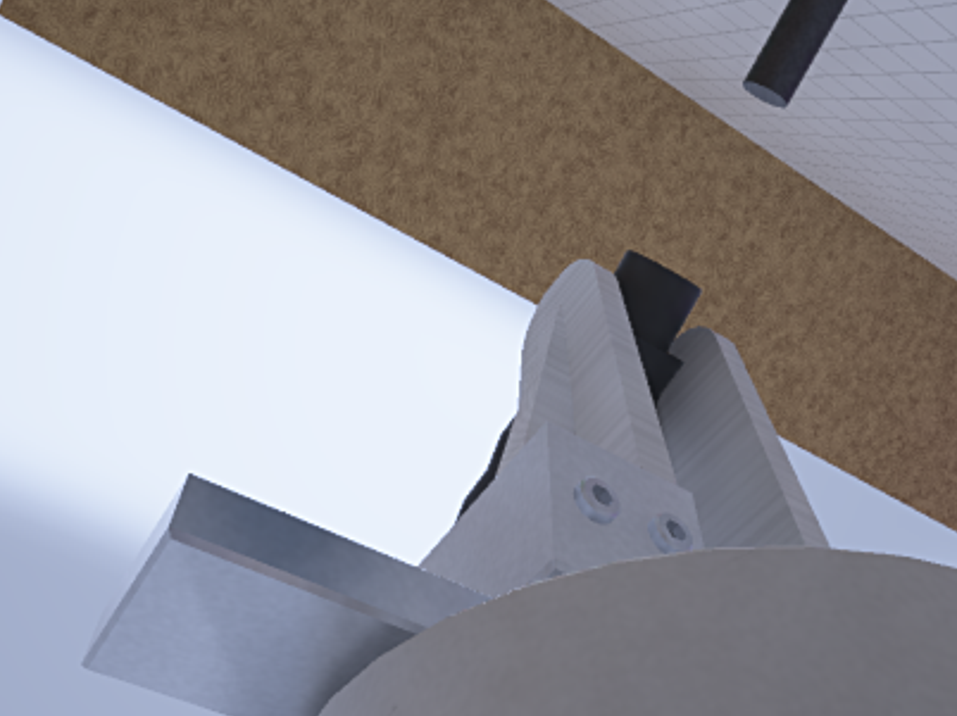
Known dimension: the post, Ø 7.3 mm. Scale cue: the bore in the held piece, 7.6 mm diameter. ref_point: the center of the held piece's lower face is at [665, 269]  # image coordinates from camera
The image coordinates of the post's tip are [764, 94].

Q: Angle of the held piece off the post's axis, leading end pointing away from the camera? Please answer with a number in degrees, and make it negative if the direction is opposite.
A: 0

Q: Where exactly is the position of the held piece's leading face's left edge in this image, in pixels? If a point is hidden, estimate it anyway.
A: [627, 249]

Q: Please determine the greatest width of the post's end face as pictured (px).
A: 50 px

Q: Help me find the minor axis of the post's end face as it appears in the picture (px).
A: 14 px

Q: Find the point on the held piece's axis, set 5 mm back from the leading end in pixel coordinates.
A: [648, 299]

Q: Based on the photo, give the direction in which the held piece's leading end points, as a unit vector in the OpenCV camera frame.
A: [0.48, -0.87, -0.09]

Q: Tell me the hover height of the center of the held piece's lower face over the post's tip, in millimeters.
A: 28.9 mm

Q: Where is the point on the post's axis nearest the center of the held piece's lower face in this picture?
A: [664, 269]

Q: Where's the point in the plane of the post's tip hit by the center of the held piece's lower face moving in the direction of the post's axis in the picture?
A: [764, 94]
